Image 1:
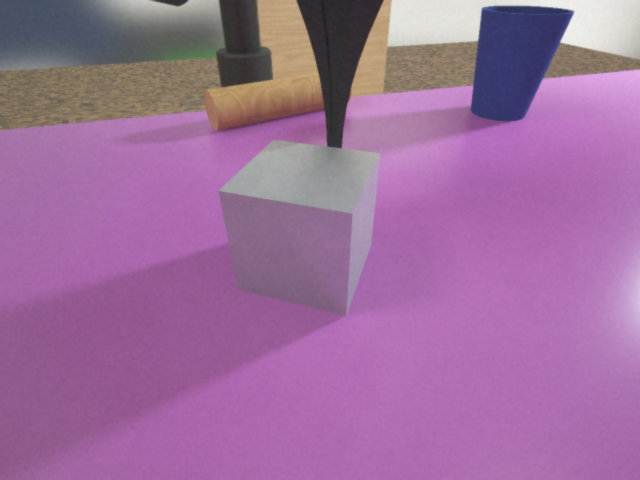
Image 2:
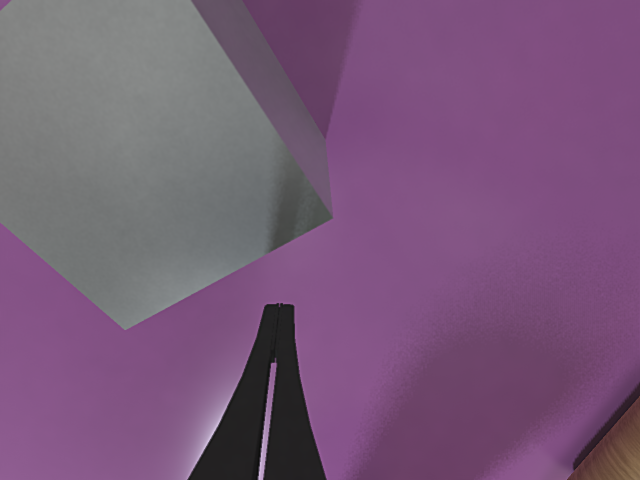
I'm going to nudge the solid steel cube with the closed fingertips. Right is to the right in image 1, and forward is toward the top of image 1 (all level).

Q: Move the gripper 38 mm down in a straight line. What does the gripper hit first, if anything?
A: Nothing
